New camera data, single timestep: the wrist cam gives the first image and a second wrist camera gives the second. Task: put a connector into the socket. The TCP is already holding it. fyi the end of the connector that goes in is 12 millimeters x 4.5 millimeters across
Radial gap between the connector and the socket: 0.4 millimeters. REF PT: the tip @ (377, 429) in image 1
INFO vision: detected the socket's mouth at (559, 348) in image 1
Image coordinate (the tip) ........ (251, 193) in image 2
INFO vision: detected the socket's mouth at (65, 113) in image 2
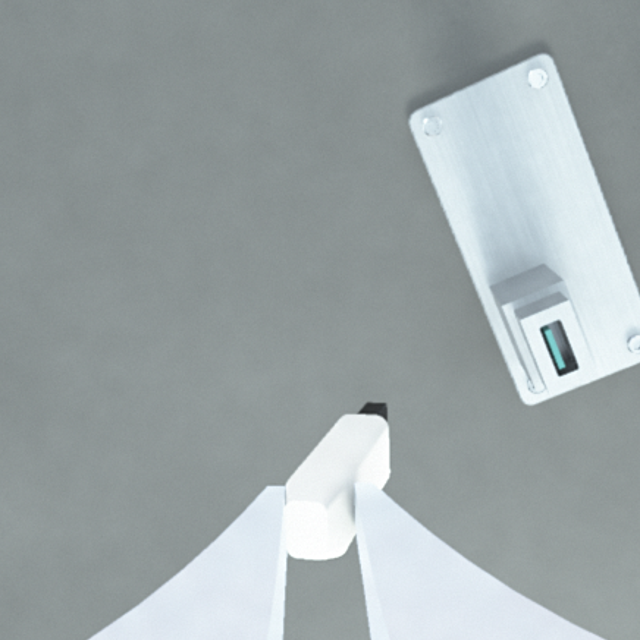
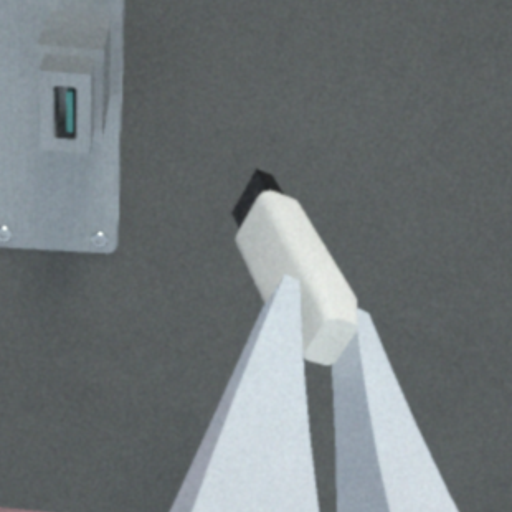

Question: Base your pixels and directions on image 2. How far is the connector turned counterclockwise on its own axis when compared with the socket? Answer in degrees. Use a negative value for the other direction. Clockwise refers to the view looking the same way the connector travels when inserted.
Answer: -21.8
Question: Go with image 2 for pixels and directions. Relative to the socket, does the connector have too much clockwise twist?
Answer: Yes.
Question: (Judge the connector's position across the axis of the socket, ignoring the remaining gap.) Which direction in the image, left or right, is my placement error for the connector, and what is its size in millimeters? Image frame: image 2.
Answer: Right, 42.5 mm
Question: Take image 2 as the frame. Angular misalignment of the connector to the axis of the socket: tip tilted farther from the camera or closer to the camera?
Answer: Closer
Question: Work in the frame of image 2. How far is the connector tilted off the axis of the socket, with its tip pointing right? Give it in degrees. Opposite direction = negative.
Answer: -11.4
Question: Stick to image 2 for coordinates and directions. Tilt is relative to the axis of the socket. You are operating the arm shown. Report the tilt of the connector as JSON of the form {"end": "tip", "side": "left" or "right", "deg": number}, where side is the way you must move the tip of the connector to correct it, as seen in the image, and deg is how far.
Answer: {"end": "tip", "side": "right", "deg": 11.4}
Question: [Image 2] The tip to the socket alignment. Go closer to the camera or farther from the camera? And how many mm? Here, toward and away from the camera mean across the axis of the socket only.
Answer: 5.8 mm closer
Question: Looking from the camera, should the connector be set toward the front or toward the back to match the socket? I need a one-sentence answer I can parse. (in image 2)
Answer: It should be set toward the front.
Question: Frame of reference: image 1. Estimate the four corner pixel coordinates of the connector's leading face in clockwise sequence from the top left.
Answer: (366, 401), (387, 402), (388, 457), (367, 456)
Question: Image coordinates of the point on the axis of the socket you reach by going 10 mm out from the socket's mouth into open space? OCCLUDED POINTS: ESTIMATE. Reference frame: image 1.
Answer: (567, 358)
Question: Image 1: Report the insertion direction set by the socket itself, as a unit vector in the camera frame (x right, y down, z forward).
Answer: [0.06, -0.27, 0.96]
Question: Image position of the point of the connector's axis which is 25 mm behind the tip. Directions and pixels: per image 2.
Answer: (284, 255)
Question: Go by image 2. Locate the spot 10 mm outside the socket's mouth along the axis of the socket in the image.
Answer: (60, 129)
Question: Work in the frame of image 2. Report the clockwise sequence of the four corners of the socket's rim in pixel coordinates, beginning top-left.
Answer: (53, 85), (76, 87), (76, 139), (53, 138)
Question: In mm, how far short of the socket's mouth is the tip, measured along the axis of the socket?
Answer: 25.4 mm
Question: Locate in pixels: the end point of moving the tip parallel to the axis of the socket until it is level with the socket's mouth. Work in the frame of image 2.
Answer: (244, 149)
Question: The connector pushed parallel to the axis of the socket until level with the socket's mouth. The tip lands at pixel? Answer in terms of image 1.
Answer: (378, 398)
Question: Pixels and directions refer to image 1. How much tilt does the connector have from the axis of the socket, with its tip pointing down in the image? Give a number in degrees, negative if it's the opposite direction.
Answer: -1.4
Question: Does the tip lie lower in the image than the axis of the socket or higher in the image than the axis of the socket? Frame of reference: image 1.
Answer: Lower
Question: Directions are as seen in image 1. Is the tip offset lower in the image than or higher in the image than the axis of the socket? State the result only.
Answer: Lower
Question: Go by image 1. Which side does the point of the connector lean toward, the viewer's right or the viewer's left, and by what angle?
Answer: The viewer's right, 11.9°
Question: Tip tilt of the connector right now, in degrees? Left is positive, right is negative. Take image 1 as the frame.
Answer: -11.9°
